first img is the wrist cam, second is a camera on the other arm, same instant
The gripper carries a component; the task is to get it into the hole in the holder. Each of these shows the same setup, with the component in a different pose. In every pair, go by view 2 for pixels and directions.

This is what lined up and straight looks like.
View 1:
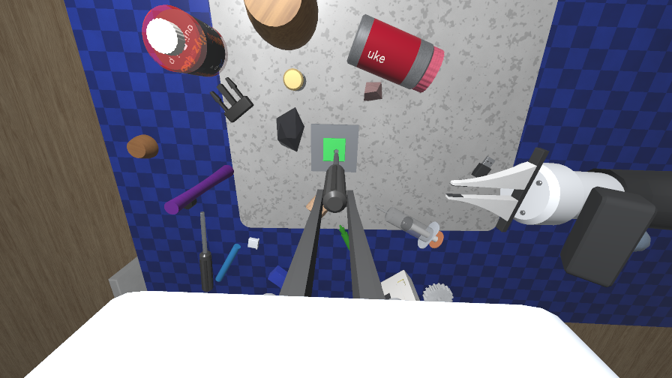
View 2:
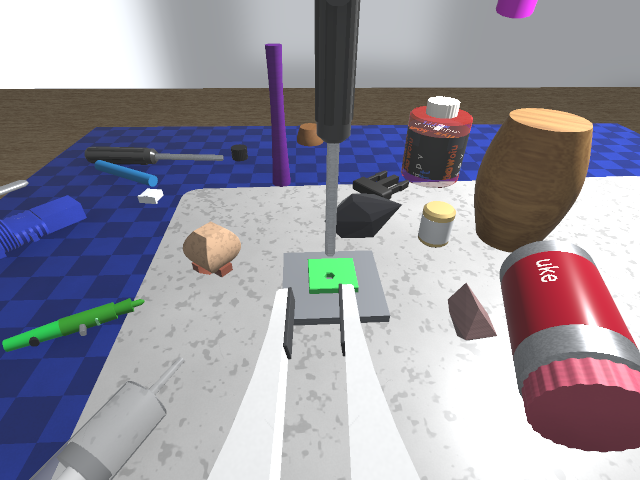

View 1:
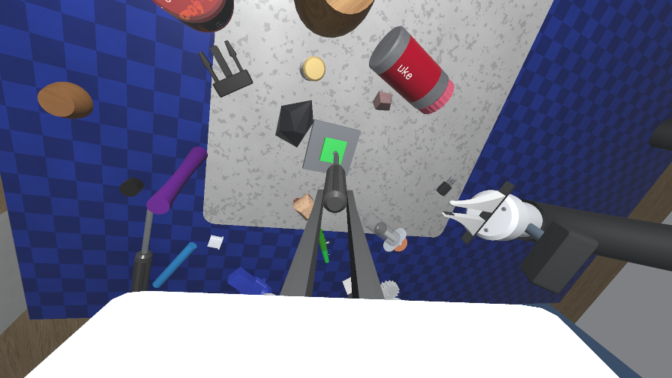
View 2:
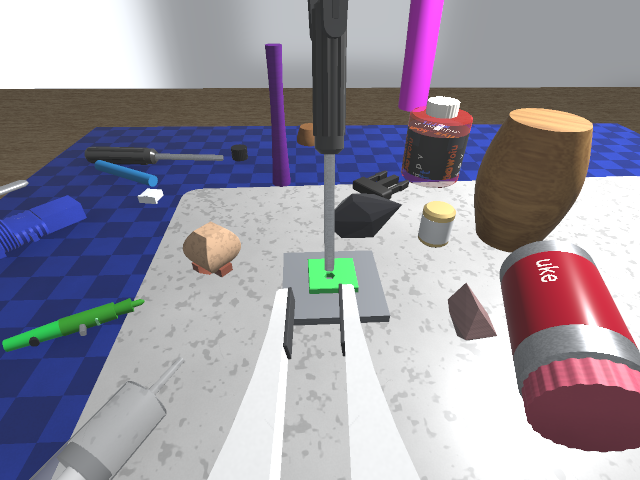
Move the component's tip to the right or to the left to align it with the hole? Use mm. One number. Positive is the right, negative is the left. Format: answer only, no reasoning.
0

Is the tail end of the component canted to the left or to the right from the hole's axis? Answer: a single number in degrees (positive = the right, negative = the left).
-2

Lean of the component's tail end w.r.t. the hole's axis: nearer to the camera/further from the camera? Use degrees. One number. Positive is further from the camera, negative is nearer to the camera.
17

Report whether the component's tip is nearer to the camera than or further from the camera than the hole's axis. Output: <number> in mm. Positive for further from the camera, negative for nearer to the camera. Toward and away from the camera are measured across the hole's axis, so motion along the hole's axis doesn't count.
0
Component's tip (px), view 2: (329, 270)

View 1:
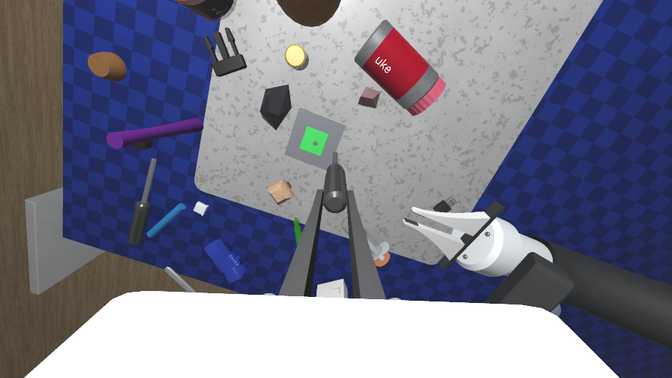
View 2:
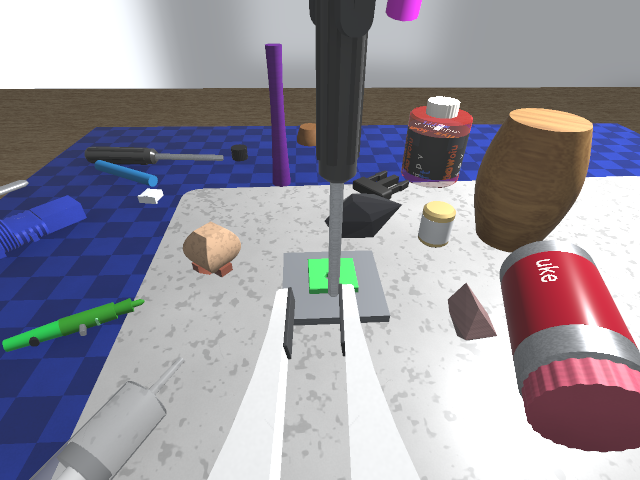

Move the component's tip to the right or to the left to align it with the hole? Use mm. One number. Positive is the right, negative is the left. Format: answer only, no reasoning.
-3

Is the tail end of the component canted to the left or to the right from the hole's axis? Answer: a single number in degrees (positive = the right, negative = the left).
0

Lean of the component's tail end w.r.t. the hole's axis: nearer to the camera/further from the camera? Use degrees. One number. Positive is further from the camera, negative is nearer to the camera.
-1

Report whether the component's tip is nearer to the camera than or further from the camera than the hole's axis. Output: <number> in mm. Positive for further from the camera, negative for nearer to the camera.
-28
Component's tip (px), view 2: (333, 293)

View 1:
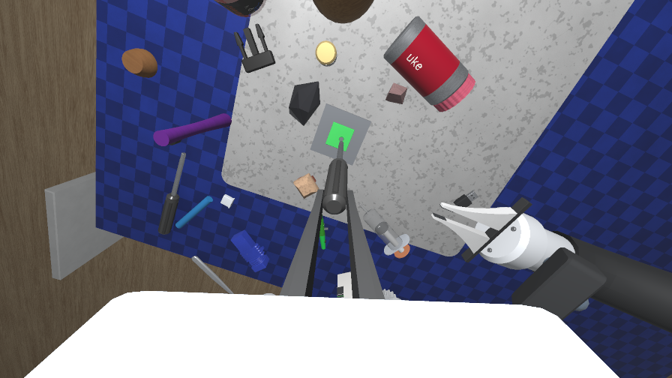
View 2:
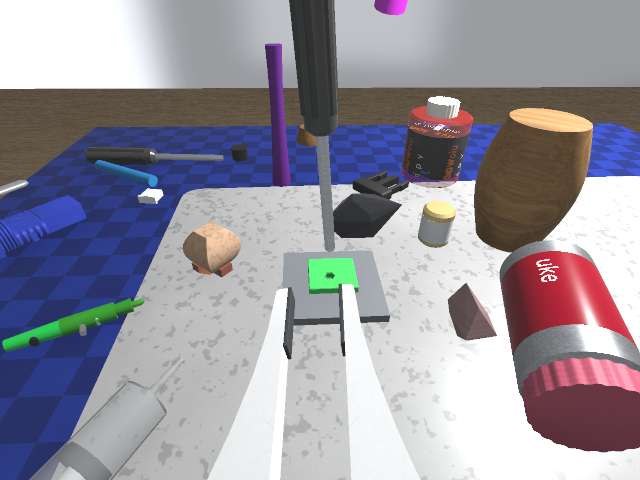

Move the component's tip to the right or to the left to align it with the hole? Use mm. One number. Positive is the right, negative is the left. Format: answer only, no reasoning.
0

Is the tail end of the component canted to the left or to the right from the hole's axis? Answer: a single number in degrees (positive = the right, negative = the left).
-5

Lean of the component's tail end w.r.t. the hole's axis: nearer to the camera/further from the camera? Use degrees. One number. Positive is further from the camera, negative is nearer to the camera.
0

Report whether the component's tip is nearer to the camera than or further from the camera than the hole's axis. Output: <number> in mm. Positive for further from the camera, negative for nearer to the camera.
0
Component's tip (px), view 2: (330, 249)

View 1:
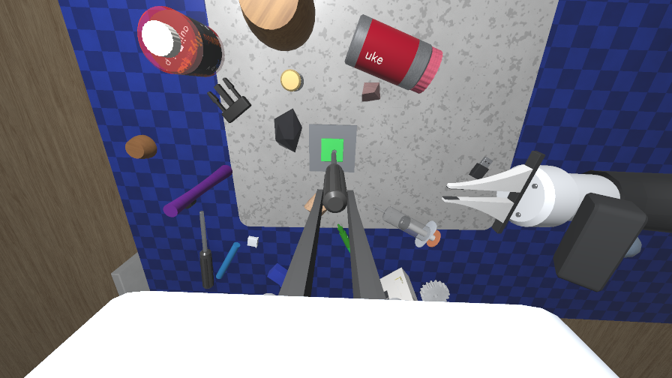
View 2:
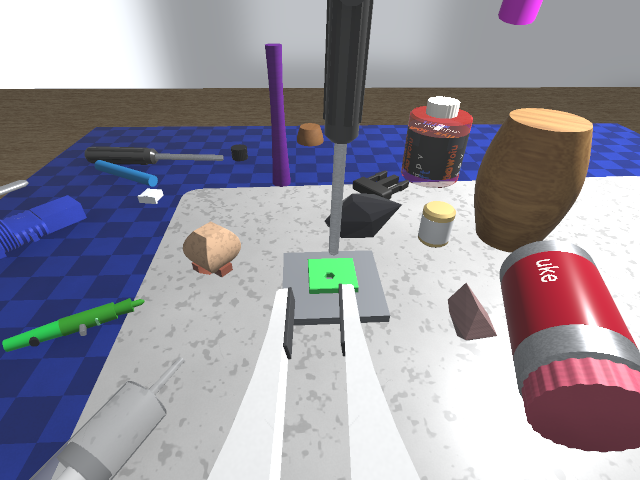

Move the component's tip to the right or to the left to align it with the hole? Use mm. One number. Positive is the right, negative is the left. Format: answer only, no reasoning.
-2

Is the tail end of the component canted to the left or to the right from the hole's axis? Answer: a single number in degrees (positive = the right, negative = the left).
1

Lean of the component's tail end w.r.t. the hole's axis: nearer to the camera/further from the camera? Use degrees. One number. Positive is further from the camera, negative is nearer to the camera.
-1

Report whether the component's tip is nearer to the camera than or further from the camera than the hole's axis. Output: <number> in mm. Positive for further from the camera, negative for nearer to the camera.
1
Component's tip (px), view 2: (333, 252)

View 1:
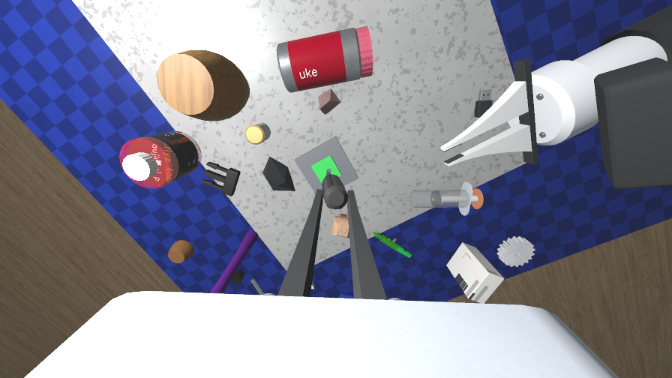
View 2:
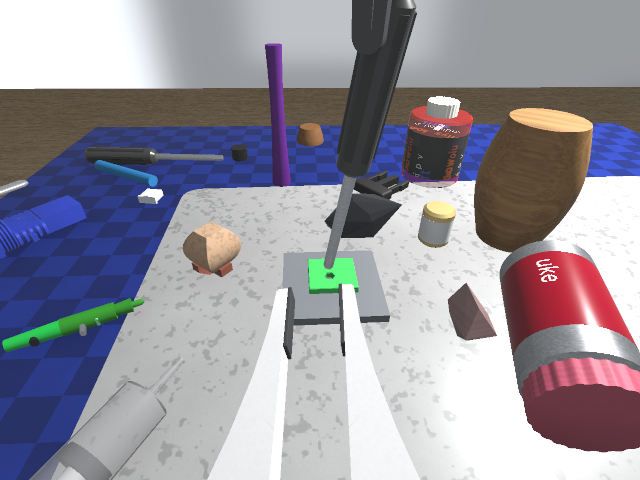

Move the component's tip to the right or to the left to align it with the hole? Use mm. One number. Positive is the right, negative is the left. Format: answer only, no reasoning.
1

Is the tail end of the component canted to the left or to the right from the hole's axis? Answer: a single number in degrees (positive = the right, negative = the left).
8

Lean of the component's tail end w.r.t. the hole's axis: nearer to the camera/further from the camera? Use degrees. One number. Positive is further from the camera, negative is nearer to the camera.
-8

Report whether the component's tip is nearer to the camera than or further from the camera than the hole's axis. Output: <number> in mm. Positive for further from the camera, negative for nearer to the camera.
1
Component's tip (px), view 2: (328, 266)
